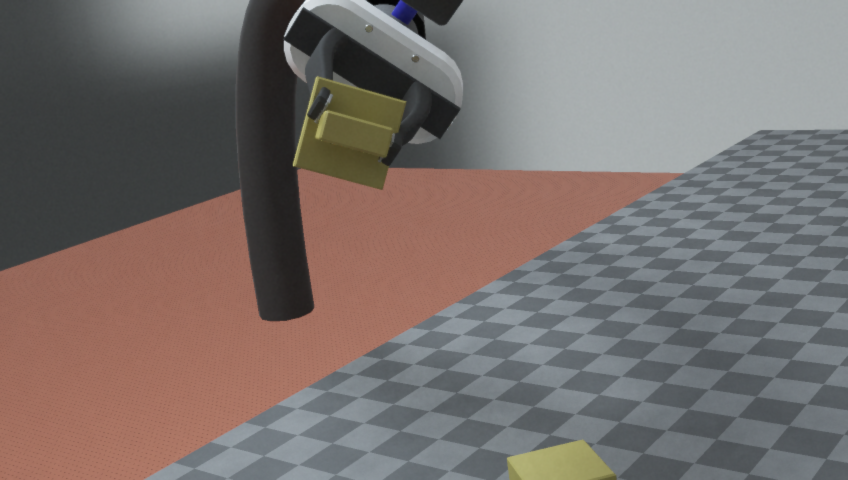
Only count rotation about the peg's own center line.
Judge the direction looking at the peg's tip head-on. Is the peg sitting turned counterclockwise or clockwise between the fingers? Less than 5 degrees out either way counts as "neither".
counterclockwise
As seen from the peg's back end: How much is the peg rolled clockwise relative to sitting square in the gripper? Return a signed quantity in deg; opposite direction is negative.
17
